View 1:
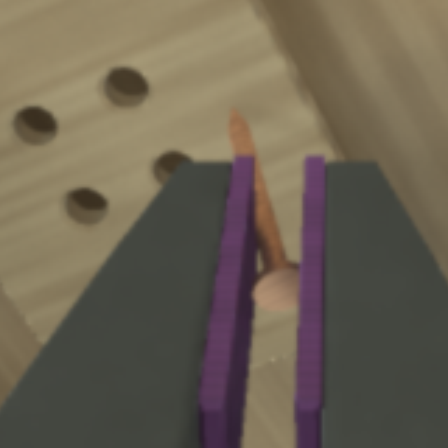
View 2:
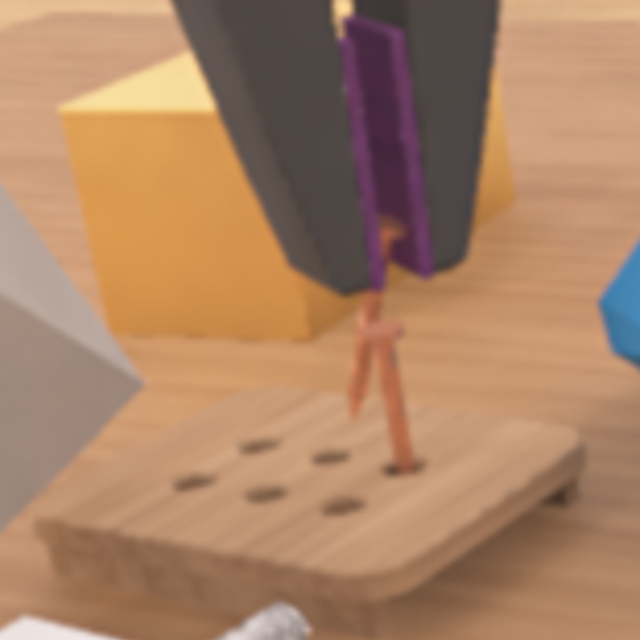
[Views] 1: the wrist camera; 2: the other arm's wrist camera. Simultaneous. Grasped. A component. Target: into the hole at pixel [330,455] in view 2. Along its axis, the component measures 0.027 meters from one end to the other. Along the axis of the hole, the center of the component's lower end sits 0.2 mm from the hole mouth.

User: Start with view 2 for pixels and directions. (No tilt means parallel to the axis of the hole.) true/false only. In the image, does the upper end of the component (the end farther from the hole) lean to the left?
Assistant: false
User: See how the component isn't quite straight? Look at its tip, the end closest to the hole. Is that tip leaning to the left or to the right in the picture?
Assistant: Left
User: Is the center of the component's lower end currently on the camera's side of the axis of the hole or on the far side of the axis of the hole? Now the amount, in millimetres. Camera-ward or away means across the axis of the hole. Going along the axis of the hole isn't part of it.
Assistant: 10.7 mm to the far side
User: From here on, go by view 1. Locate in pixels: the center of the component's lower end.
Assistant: (232, 108)
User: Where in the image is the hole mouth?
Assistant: (174, 173)
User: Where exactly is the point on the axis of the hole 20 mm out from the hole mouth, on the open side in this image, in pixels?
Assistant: (143, 282)
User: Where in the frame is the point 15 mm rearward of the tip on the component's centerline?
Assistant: (257, 199)
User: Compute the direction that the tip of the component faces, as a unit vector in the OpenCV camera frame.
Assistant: [-0.24, -0.50, 0.83]
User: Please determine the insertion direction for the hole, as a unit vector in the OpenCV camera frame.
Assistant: [0.02, -0.36, 0.93]
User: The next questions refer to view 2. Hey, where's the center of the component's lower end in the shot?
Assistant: (352, 420)
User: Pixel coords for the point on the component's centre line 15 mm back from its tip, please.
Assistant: (370, 313)
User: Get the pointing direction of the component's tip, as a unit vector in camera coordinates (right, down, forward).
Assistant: [-0.23, 0.90, 0.36]
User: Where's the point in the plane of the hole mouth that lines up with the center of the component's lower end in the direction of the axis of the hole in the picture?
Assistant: (352, 421)
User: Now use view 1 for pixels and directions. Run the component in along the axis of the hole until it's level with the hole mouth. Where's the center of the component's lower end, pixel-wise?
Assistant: (233, 108)
